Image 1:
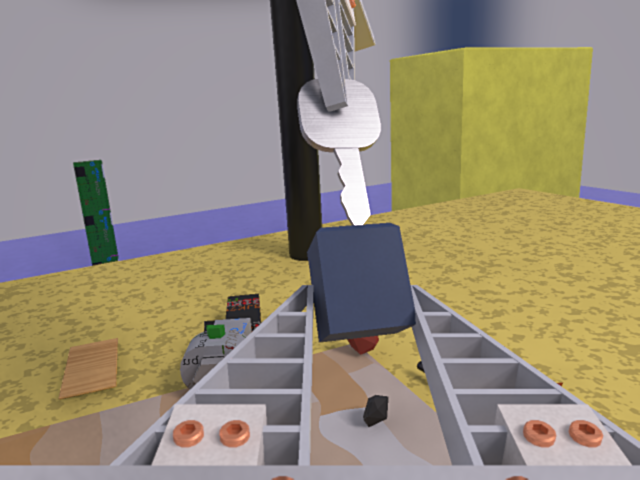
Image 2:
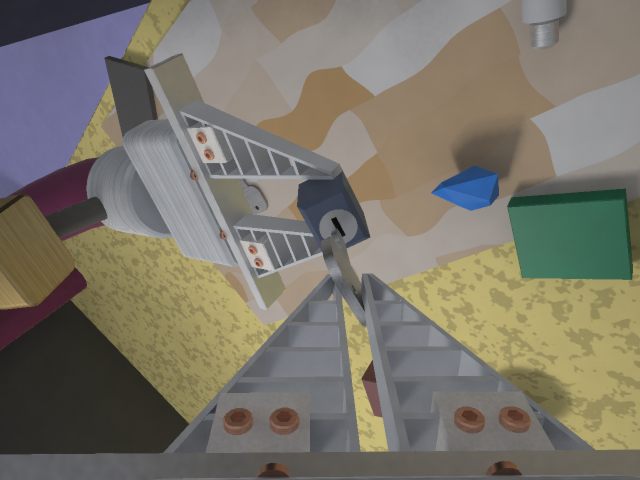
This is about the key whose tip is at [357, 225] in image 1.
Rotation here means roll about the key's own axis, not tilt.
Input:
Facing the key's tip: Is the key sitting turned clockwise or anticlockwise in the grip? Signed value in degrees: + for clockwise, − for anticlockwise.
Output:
30
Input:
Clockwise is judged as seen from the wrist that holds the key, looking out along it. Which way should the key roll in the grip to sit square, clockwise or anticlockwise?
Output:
clockwise
